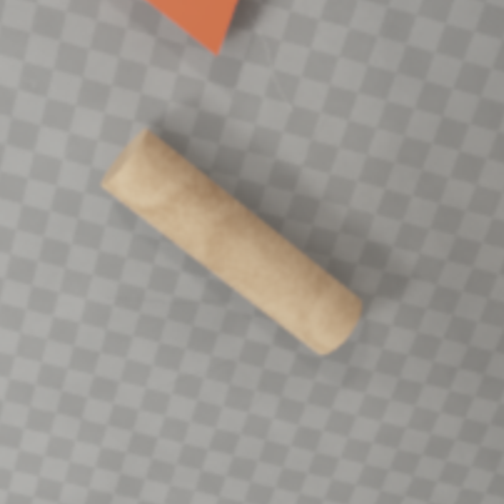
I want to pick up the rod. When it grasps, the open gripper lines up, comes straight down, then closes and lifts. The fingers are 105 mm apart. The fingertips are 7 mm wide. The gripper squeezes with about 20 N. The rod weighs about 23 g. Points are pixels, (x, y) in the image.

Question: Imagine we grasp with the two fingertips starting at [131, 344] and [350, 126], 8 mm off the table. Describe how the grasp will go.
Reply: It's held firmly, and lifts cleanly.
